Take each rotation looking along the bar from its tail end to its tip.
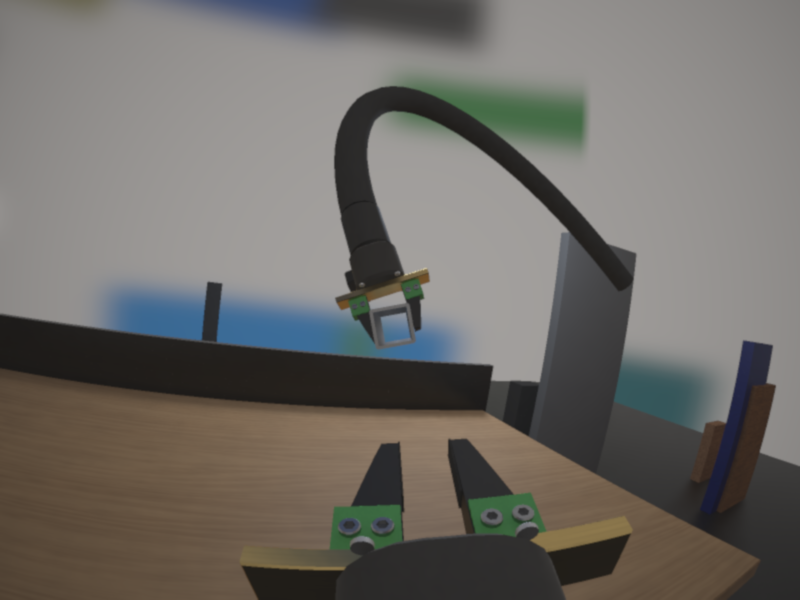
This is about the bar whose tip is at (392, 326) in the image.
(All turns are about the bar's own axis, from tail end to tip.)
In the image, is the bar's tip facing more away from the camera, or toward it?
Toward
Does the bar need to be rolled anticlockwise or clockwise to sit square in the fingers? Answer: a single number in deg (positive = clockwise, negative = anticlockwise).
+8
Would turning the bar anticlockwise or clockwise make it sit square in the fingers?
Clockwise
